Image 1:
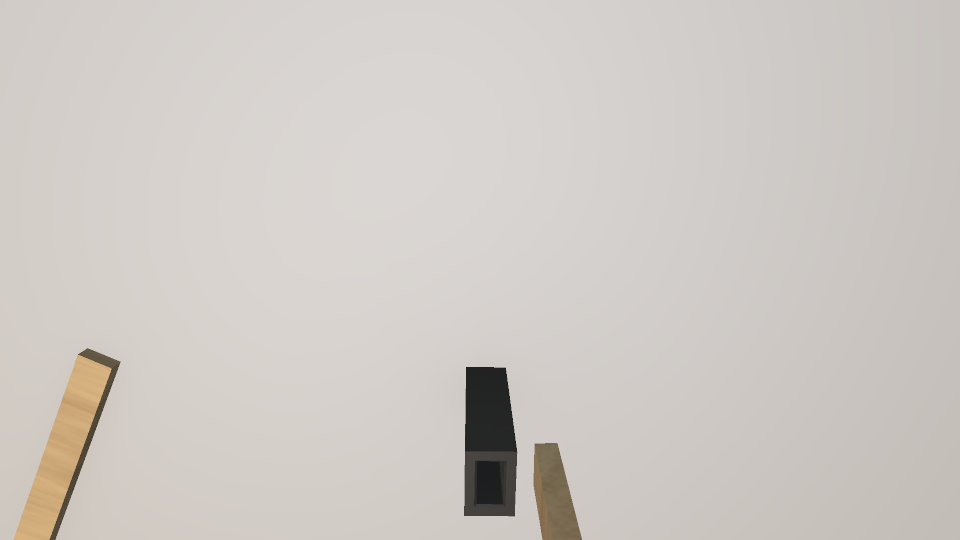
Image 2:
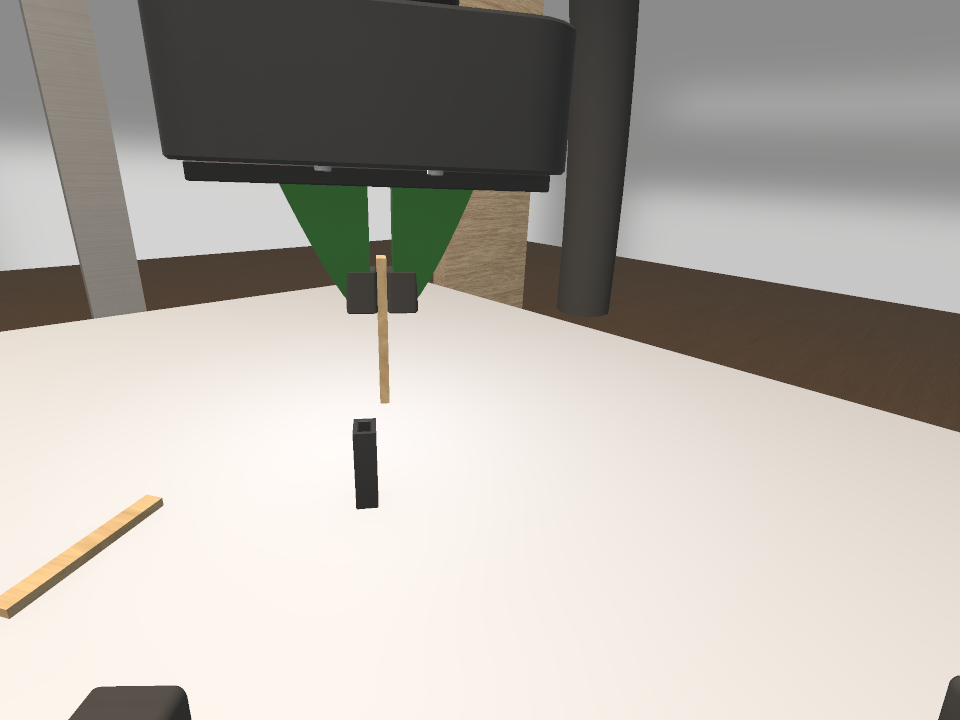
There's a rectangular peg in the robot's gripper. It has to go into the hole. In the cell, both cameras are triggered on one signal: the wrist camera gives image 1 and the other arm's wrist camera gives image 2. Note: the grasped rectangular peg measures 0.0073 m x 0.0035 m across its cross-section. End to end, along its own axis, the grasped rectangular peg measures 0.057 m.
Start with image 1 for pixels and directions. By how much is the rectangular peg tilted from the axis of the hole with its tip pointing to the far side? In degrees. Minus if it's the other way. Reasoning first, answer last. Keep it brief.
Tip at (545, 464)
10 mm back along its center line: (553, 504)
If it were straight, that would be at (553, 504)
The difference has a component of 0.0 px to the near side
At about 6.23 px/mm, that's 0.0 / 6.23 = 0.0 mm
Its back end leans asin(0.0 / 10) = 0° that way
Answer: 0
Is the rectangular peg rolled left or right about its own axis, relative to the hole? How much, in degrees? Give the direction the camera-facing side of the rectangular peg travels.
left, 1 deg
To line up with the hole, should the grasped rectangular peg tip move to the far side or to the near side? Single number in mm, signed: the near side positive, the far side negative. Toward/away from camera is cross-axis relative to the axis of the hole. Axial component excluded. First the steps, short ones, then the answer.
Image 1: tip at (545, 464), hole at (490, 484)
Image 2: tip at (384, 399), hole at (364, 425)
Let g be the gap along the axis, d the offset away from image 1's camera, and s the offset to the right in image 1
s ≈ 9.2 mm
In image 1 it looks -2.5 mm out along the axis: 0.56 g + 0.82 d - 0.06 s = -2.5
In image 2 it looks 10.0 mm out along the axis: 0.88 g - 0.46 d + 0.05 s = 10.0
Solving: g = 7.1 mm, d = -7.2 mm
Answer: -7.2
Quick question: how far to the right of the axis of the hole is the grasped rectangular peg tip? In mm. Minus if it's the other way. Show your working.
Tip at (545, 464), hole at (490, 484)
Gap along the axis ≈ 7.0 mm
Pushed straight in, it lands at (540, 440)
Its miss has a component of 55.1 px right
Scale that way ≈ 6.02 px/mm
Offset = 55.1 / 6.02 = 9.2 mm
Answer: 9.2
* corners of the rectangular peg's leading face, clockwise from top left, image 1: (534, 443), (557, 443), (555, 484), (533, 484)
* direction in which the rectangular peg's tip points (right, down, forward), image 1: [-0.02, -0.26, 0.96]
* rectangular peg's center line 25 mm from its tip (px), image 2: (383, 340)
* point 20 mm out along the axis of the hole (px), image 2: (362, 378)
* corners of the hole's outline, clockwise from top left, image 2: (358, 421), (370, 420), (370, 430), (358, 431)
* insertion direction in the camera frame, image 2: [-0.04, 0.93, 0.35]
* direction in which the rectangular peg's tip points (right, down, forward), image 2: [-0.04, 0.93, 0.35]
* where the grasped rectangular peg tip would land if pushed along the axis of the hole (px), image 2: (385, 415)
